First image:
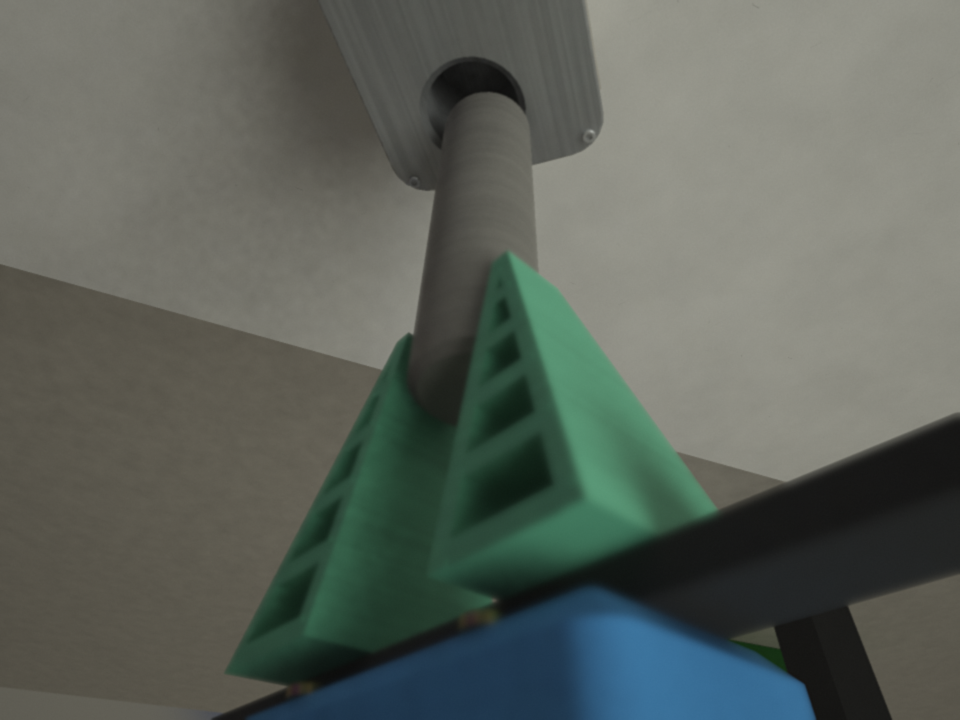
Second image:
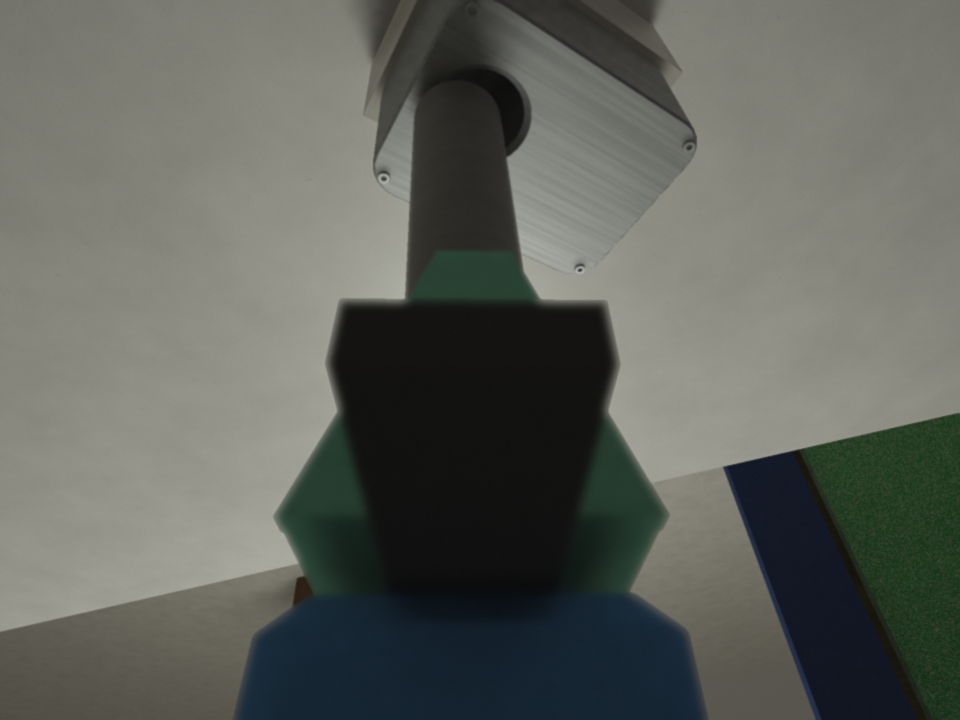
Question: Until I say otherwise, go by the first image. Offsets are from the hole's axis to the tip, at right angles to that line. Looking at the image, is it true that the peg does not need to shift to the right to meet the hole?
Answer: Yes
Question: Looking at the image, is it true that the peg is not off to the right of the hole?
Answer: No
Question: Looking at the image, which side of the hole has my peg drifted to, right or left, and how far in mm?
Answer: Right, 4.7 mm
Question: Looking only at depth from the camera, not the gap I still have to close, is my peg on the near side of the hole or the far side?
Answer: It's on the far side.
